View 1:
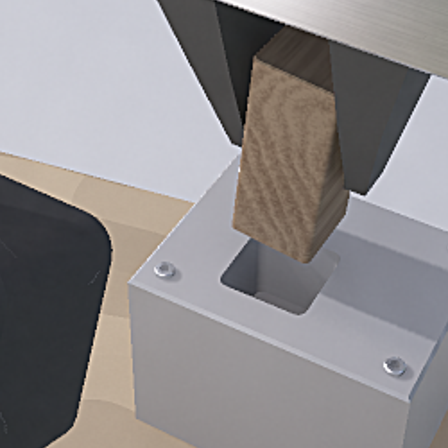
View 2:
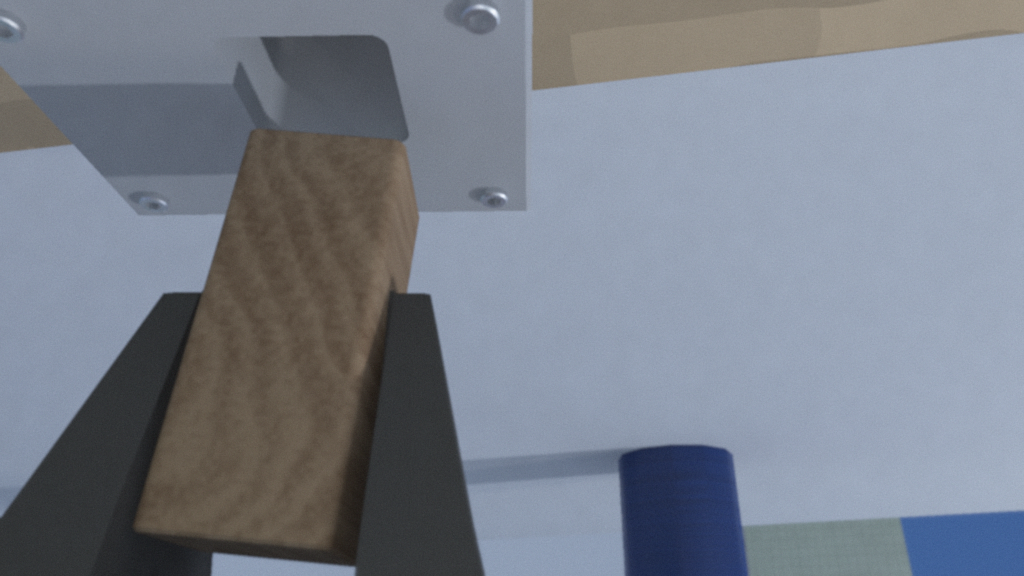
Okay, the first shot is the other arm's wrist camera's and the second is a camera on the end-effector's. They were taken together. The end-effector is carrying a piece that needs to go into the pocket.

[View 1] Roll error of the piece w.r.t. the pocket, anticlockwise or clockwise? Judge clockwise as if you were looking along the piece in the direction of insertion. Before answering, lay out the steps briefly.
Across its tip, its midline runs from (251, 201) to (327, 239)
Matched to the pocket, that would run from (250, 202) to (328, 238)
So it's rolled about 2° clockwise
Final answer: Clockwise
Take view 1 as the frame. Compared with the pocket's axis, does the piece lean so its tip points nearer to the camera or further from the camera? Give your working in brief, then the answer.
Tip at (289, 220)
30 mm back along its center line: (308, 111)
If it were straight, that would be at (296, 106)
The difference has a component of 4.3 px nearer to the camera
At about 3.25 px/mm, that's 4.3 / 3.25 = 1.3 mm
Its rear end leans asin(1.3 / 30) = 2° that way, so its tip points further from the camera
Final answer: Further
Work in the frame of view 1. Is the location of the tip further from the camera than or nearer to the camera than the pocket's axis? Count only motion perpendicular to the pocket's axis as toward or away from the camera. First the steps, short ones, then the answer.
View 1: tip at (289, 220), pocket at (281, 268)
View 2: tip at (341, 177), pocket at (319, 95)
Let g be the gap along the axis, d the offset away from view 1's camera, and s the offset to the right in view 1
s ≈ 1.1 mm
In view 1 it looks 10.1 mm out along the axis: 0.69 g + 0.72 d = 10.1
In view 2 it looks 4.0 mm across the axis (right is positive): 0.69 d - 0.72 s = 4.0
Solving: g = 7.4 mm, d = 6.9 mm
Final answer: Further
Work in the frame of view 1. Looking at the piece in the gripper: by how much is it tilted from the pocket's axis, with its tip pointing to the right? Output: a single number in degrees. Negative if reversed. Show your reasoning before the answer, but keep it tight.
Tip at (289, 220)
30 mm back along its center line: (308, 111)
If it were straight, that would be at (296, 106)
The difference has a component of 12.3 px to the right
At about 5.25 px/mm, that's 12.3 / 5.25 = 2.3 mm
Its rear end leans asin(2.3 / 30) = 4° that way, so its tip points to the left
Final answer: -4
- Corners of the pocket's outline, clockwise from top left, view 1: (261, 223), (343, 255), (302, 317), (216, 282)
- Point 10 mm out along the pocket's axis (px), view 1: (283, 234)
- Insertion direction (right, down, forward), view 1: [-0.05, 0.78, 0.62]
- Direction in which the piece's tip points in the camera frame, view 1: [-0.12, 0.75, 0.65]
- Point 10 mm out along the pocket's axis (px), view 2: (309, 164)
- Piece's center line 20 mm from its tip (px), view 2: (308, 324)
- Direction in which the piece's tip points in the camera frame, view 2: [0.09, -0.90, 0.43]
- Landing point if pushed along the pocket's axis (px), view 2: (346, 129)
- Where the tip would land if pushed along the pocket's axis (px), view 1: (287, 245)
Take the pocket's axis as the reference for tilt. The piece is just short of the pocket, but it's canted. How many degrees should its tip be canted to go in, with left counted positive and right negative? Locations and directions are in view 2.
+5°
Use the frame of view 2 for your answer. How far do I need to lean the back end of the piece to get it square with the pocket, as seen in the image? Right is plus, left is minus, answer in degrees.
5°
